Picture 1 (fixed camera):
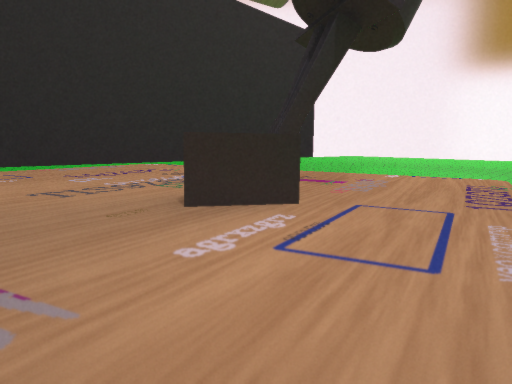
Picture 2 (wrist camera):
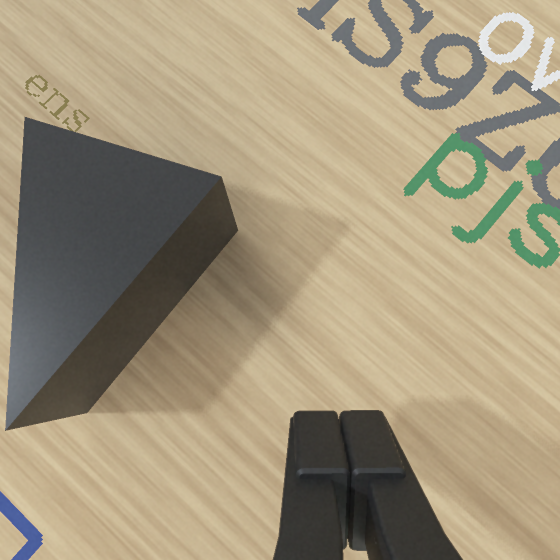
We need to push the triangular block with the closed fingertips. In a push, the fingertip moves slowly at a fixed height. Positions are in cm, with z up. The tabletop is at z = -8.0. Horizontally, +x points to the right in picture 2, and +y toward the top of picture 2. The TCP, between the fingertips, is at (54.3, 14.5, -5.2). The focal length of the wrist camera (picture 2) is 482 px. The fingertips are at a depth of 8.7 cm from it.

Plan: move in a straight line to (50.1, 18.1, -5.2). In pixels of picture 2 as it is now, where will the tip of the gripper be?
(113, 254)

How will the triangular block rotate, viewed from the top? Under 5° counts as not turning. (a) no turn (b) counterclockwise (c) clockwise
a

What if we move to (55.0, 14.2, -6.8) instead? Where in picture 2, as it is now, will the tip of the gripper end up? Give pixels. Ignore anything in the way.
(362, 448)

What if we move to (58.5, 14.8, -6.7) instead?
(522, 419)
